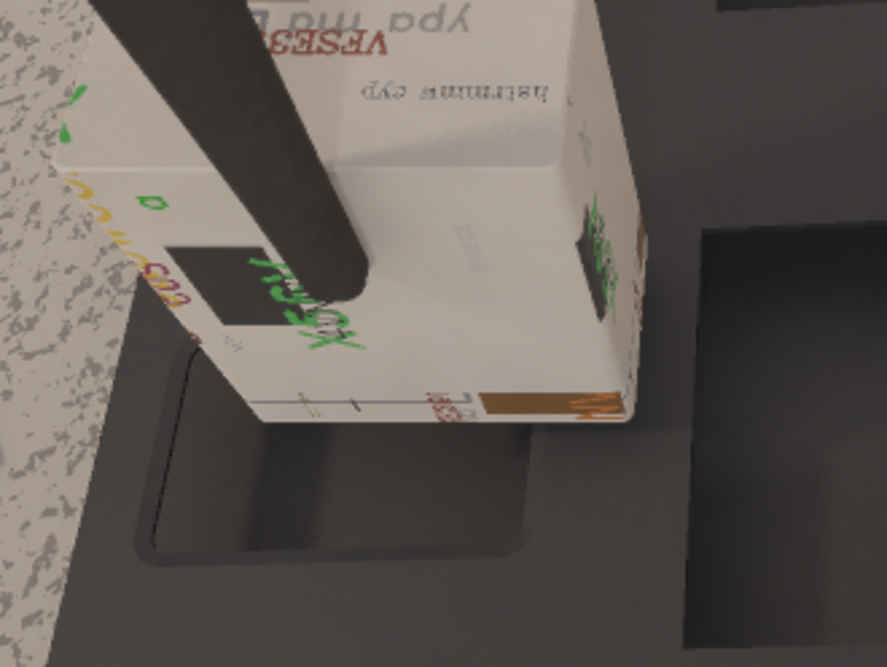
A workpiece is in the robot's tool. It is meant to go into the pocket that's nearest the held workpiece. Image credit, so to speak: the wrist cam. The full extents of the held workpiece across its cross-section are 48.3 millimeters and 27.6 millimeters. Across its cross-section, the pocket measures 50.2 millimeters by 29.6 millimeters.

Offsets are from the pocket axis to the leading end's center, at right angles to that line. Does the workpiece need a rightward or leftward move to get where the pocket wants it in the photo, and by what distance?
Leftward, 17 mm
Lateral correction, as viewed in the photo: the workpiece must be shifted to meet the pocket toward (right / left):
Left
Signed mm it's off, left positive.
-17 mm
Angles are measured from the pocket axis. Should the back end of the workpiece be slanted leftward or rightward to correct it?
It should be slanted leftward.
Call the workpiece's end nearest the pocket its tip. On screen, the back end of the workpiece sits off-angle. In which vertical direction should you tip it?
Down
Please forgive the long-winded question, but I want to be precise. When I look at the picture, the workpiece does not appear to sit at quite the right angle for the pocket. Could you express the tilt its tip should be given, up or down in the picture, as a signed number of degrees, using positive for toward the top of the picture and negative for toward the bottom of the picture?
+3°
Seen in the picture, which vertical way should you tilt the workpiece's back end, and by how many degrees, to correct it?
Down, 3°
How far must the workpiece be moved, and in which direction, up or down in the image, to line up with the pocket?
12 mm down
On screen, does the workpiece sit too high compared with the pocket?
Yes
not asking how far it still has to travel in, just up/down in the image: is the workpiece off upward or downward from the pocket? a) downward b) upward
b
